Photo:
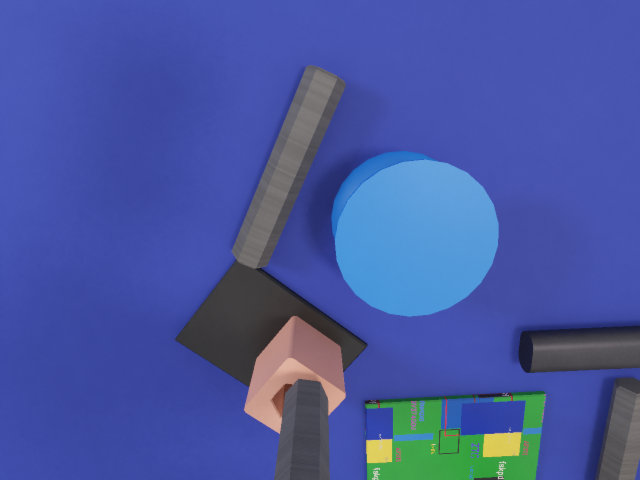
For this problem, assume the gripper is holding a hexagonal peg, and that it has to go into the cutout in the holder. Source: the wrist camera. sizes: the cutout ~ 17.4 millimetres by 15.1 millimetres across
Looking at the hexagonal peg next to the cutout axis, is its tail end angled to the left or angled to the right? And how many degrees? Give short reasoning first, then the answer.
Tip at x=306, y=393
30 mm back along its center line: x=303, y=462
If it were straight, that would be at x=304, y=460
The difference has a component of 1.3 px to the left
At about 3.41 px/mm, that's 1.3 / 3.41 = 0.4 mm
Its tail end leans asin(0.4 / 30) = 1° that way, so its tip points to the right
Answer: 1 degree left
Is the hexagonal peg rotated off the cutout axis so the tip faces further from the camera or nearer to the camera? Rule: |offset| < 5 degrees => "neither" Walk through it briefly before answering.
If it were straight, the hexagonal peg would be seen about 38° from end-on
It's seen about 39° from end-on
Its tail end leans 39 - 38 = 1° further from the camera, so its tip points nearer to the camera
Answer: neither
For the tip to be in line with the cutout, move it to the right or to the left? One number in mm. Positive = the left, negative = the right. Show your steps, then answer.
Tip at x=306, y=393, cutout at x=294, y=402
Gap along the axis ≈ 3.4 mm
Pushed straight in, it lands at x=307, y=387
Its miss has a component of 11.5 px to the right
Scale that way ≈ 2.68 px/mm
Offset = 11.5 / 2.68 = 4.3 mm
Answer: 4.3
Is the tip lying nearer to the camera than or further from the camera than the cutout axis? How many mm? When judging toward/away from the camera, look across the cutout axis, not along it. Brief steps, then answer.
Tip at x=306, y=393, cutout at x=294, y=402
Gap along the axis ≈ 3.4 mm
Pushed straight in, it lands at x=307, y=387
Its miss has a component of 15.4 px nearer to the camera
Scale that way ≈ 2.26 px/mm
Offset = 15.4 / 2.26 = 6.8 mm
Answer: 6.8 mm nearer
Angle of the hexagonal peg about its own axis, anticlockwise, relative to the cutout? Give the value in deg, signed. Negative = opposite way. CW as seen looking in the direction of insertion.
0
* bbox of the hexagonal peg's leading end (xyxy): [289, 379, 324, 407]
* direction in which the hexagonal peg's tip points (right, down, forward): [0.00, -0.31, 0.95]
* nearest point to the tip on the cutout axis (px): x=294, y=409
